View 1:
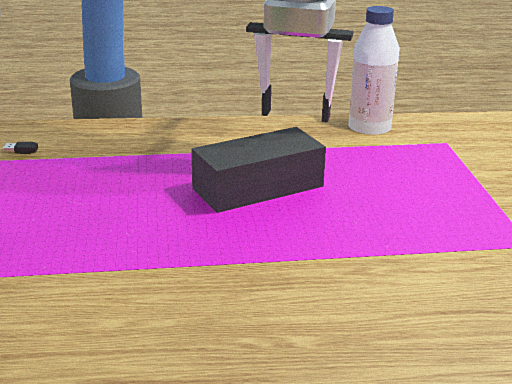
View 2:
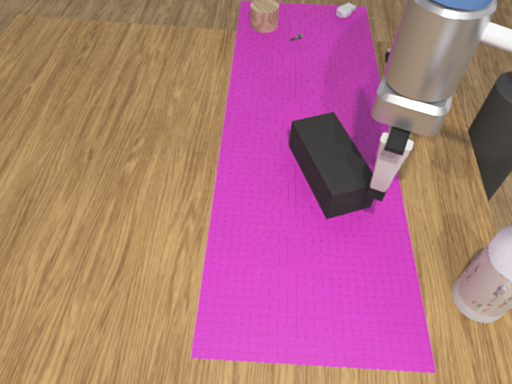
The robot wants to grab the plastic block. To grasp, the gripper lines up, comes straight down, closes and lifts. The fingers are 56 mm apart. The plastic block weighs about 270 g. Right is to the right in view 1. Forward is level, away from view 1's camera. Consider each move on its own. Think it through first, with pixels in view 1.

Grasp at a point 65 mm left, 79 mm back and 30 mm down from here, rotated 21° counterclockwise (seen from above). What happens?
Open fingertips: (201, 177) and (259, 174)
Their height above the table: 26 mm
Way in: a finger hits the plastic block at (258, 154).
Answer: A finger hits the plastic block on the way in.

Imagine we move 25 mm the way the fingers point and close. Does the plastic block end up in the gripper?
Open fingertips: (268, 135) and (321, 141)
Their height above the table: 31 mm
Way in: clear.
The fingers overlap it by 13 mm from their tips.
They meet a corner or a slope.
That's too steep for friction to hold.
Answer: No.

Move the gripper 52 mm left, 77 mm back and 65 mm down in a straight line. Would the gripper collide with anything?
Path of the gripper's tip: (295, 116) to (244, 207)
Height above the table: 56 mm to -9 mm
After 21 mm, a finger hits the plastic block at (312, 138).
Answer: Yes.
